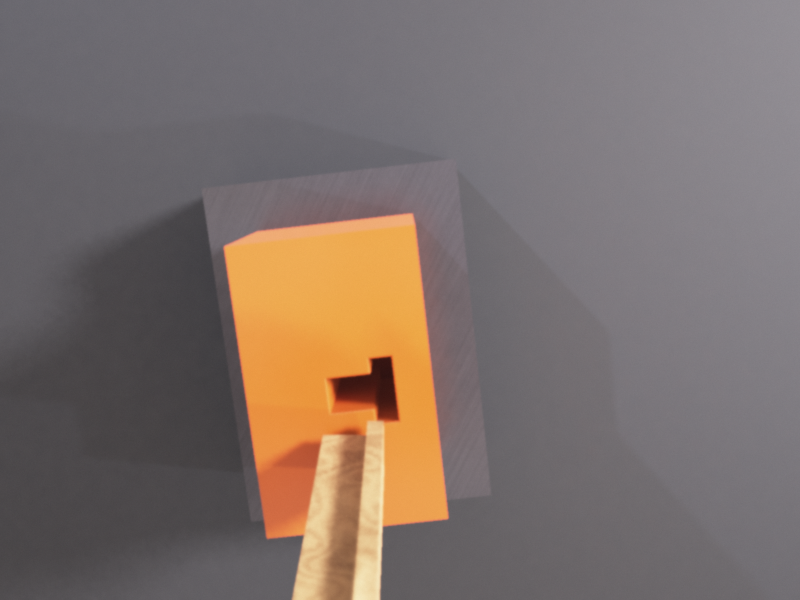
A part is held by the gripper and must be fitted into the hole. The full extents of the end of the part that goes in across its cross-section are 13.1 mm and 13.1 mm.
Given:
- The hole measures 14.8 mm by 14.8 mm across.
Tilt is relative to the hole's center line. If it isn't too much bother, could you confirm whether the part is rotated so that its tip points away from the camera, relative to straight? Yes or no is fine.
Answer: No
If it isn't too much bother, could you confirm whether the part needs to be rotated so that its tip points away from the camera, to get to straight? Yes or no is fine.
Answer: Yes
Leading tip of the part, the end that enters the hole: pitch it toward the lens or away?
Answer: Away
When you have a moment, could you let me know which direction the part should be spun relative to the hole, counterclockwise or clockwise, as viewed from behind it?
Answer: Counterclockwise
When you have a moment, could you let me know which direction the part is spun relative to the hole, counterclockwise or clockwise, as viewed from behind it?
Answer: Clockwise
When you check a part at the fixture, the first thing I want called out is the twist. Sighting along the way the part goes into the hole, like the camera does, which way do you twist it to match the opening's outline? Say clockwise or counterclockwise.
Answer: counterclockwise
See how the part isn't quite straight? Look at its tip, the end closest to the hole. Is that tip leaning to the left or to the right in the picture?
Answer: Left
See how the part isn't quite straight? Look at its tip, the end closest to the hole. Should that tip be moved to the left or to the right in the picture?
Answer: Right
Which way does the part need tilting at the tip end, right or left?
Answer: Right
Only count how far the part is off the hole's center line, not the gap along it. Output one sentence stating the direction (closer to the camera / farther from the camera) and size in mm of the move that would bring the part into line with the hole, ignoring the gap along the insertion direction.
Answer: Move it 11.9 mm closer to the camera.
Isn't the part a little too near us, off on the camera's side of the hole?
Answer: No
